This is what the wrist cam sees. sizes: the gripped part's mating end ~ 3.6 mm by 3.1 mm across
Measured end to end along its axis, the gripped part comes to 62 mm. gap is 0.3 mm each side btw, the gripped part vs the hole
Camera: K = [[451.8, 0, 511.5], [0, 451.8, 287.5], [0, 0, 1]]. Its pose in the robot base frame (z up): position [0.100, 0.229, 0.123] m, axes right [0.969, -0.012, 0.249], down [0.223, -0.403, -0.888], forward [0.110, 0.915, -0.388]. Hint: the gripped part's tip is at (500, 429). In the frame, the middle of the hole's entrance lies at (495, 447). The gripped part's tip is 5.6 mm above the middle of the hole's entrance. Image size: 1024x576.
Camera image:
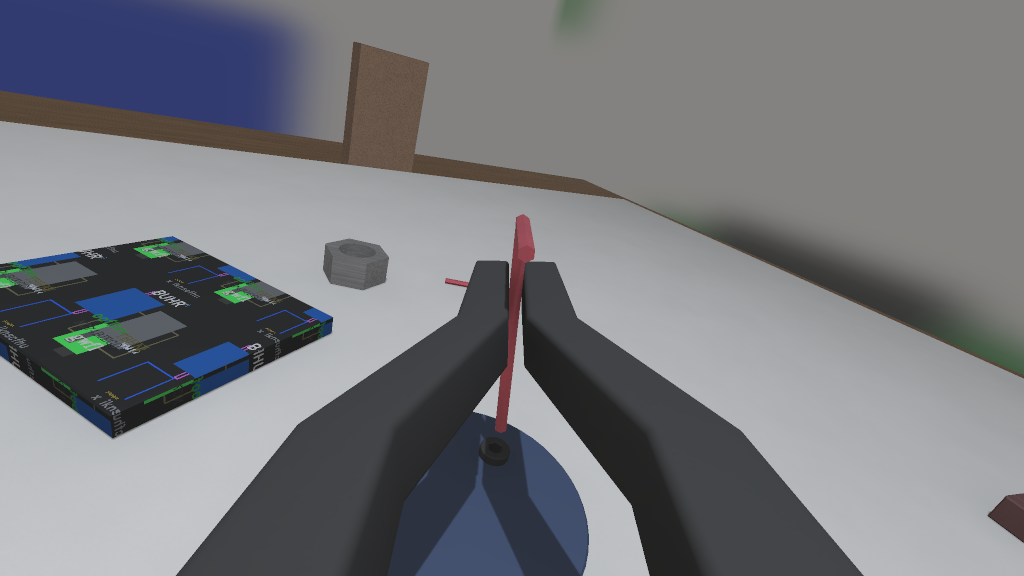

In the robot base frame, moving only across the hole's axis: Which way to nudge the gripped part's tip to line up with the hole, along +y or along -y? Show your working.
Move right ≈ 0.2 mm, along [0.98, -0.19, 0.00]
Move farther from the camera ≈ -1.2 mm, along [0.19, 0.98, 0.00]
y: 0.2 × -0.19 + -1.2 × 0.98 = -1.2 mm
Final answer: -y
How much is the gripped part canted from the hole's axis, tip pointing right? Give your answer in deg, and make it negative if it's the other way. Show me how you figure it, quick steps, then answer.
Tip at (500, 429)
50 mm back along its center line: (518, 266)
If it were straight, that would be at (549, 271)
The difference has a component of 31.5 px left
At about 4.13 px/mm, that's 31.5 / 4.13 = 7.6 mm
Its tail end leans asin(7.6 / 50) = 9° that way, so its tip points right
Final answer: 9
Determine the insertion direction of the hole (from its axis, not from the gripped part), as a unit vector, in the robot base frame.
[0.00, 0.00, -1.00]
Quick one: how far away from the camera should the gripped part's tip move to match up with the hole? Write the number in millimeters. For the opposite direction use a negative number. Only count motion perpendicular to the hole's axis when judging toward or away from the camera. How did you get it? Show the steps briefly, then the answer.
Tip at (500, 429), hole at (495, 447)
Gap along the axis ≈ 5.6 mm
Pushed straight in, it lands at (495, 444)
Its miss has a component of 2.9 px farther from the camera
Scale that way ≈ 2.44 px/mm
Offset = 2.9 / 2.44 = 1.2 mm
Final answer: -1.2
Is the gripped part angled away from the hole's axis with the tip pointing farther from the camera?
Yes
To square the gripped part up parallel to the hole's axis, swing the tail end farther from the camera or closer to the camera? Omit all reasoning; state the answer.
Farther
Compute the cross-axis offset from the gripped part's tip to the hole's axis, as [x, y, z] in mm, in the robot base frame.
[0.0, -1.2, 0.0]
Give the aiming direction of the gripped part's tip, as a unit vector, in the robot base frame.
[0.16, 0.00, -0.99]
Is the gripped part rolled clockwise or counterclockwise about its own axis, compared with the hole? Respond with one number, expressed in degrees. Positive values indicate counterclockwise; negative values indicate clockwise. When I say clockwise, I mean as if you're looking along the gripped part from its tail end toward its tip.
0
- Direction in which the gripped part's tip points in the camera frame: [-0.09, 0.91, 0.40]
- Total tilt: 9 deg
